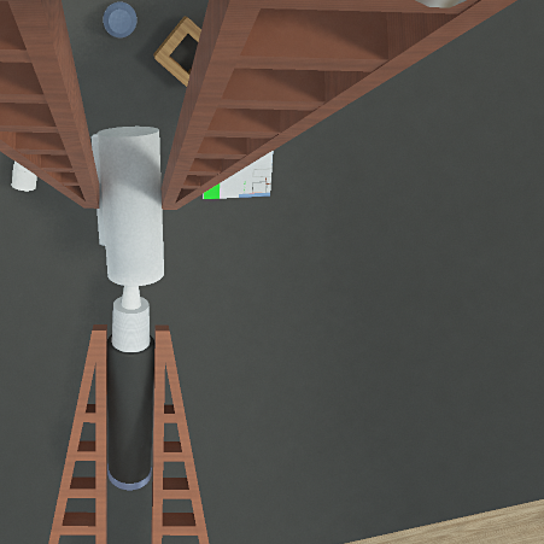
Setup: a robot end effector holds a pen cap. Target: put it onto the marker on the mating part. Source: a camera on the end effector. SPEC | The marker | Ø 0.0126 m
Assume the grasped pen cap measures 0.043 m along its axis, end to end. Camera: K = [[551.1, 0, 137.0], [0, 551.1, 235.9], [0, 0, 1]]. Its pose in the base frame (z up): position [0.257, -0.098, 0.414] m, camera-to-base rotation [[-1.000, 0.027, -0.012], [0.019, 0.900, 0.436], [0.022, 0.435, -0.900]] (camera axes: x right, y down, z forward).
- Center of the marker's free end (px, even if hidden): [131, 278]
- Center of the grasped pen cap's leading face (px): [136, 274]
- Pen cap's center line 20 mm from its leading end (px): [132, 211]
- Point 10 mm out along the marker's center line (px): [131, 249]
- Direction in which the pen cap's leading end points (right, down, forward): [0.05, 0.94, 0.35]
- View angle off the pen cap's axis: 66 degrees

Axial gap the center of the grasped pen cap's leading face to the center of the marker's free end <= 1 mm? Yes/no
No
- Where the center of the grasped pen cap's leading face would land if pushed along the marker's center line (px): [135, 285]

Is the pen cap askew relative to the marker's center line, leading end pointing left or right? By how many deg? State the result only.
3 degrees right

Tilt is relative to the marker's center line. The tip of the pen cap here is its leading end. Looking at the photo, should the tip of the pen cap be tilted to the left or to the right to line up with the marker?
To the left.

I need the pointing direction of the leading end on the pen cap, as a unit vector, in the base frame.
[-0.03, 0.99, 0.10]

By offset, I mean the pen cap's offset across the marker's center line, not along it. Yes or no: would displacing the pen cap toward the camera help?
No

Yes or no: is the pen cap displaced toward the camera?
Yes

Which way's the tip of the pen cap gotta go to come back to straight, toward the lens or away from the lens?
Away

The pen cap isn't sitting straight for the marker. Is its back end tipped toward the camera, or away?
Away

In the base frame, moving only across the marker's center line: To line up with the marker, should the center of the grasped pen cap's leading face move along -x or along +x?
+x

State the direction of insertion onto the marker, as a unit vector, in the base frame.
[0.03, 1.00, 0.03]

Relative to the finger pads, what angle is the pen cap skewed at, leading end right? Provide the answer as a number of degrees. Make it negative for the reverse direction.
4
